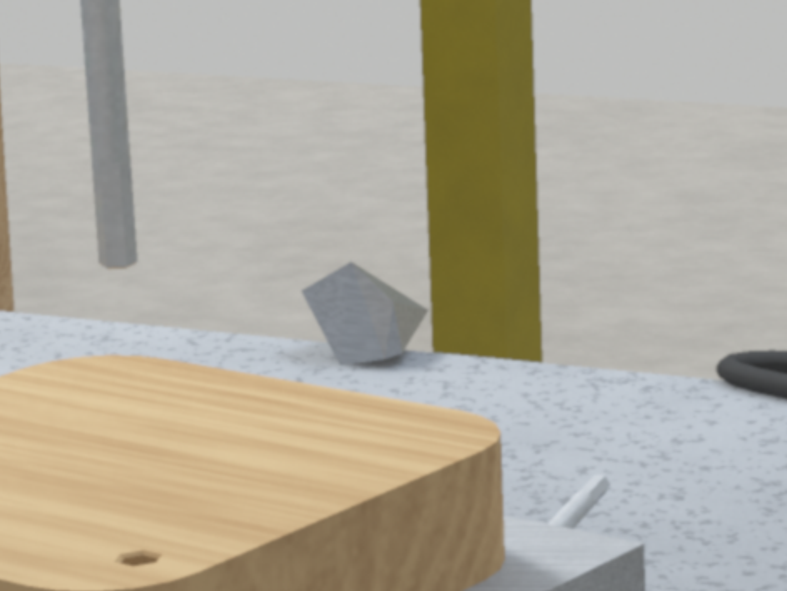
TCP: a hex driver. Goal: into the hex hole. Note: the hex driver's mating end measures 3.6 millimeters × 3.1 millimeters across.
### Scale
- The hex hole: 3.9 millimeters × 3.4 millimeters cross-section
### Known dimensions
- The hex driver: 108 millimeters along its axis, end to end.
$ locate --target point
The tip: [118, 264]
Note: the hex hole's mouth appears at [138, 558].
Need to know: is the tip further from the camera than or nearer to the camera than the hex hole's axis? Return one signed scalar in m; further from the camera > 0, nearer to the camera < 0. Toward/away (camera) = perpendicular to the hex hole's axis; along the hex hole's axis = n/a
-0.0006
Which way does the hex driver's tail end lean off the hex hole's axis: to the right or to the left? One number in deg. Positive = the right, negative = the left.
-1
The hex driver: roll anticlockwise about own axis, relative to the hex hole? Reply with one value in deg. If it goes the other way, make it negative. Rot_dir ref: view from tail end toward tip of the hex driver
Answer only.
-23
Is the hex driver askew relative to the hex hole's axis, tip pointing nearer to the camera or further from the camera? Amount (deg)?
2 deg further
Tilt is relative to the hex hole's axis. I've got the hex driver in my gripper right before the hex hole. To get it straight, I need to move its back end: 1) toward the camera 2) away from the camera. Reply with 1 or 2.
2
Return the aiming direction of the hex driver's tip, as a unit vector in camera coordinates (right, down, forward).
[0.04, 0.97, 0.24]
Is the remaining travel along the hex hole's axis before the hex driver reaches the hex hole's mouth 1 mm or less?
No
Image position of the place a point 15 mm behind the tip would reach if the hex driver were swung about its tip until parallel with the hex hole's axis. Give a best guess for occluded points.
[109, 103]
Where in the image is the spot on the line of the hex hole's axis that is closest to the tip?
[121, 263]
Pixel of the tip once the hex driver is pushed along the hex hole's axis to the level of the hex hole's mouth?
[135, 560]
